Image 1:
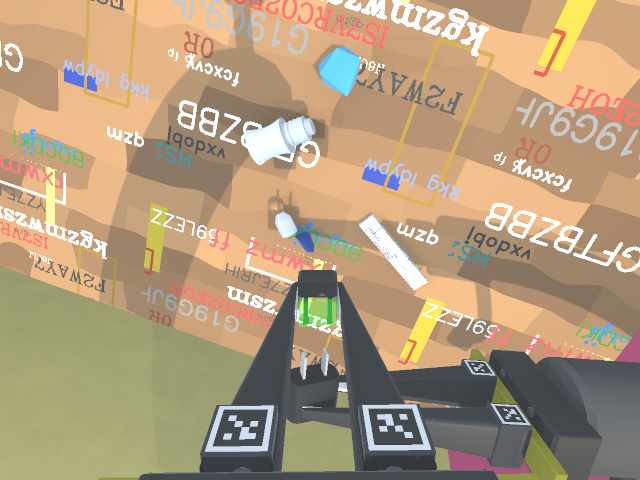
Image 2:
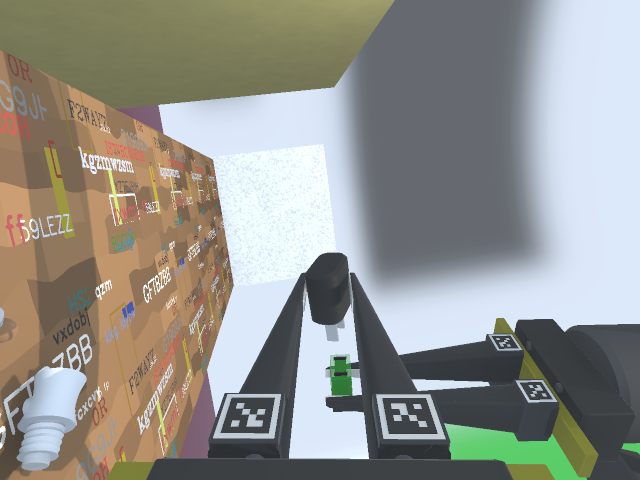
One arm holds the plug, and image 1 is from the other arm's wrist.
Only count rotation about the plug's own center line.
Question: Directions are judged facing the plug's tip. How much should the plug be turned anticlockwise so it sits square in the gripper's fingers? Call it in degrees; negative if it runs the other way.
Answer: -17.8
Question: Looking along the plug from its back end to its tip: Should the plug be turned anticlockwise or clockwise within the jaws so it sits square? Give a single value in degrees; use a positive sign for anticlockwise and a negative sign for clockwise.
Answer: 17.8
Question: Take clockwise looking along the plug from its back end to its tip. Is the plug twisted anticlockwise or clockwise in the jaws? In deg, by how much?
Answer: Clockwise, 17.8°
